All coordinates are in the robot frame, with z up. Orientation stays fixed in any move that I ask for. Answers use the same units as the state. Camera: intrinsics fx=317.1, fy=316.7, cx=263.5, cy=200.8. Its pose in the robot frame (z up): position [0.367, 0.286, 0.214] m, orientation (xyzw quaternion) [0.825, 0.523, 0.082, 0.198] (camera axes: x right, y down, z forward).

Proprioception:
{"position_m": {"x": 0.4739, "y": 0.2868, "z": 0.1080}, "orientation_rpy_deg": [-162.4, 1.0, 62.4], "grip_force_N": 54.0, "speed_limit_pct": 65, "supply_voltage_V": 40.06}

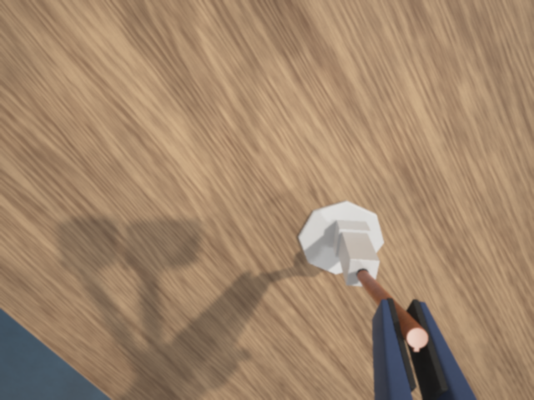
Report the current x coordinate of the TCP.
0.4739 m

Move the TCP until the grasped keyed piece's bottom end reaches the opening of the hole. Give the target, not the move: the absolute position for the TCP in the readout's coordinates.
{"x": 0.4738, "y": 0.2868, "z": 0.1056}
